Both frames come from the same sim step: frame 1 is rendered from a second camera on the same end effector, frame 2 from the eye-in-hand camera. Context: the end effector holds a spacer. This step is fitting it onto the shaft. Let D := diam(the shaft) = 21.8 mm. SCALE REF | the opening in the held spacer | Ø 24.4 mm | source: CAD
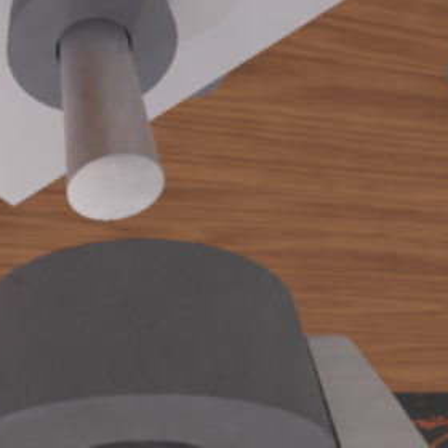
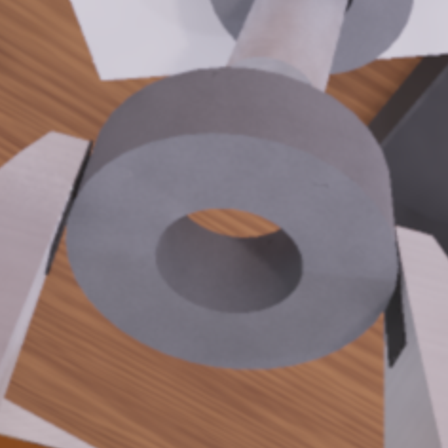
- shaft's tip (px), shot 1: (116, 188)
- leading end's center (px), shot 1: (136, 325)
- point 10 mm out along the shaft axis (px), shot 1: (123, 231)
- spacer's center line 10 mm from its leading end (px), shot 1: (139, 401)
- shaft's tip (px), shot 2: (267, 100)
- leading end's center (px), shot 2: (237, 188)
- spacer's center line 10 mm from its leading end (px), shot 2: (232, 229)
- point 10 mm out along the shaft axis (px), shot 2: (257, 130)
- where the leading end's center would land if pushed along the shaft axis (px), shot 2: (268, 101)
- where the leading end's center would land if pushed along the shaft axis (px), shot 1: (115, 188)

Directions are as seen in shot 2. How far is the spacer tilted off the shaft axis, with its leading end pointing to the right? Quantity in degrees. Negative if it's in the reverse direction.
-8.3

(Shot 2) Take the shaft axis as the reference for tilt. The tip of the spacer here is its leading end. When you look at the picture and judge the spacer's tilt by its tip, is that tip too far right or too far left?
The tip is too far left.

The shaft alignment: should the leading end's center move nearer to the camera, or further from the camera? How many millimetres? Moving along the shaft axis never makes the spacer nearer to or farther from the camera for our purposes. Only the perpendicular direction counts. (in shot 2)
0.0 mm
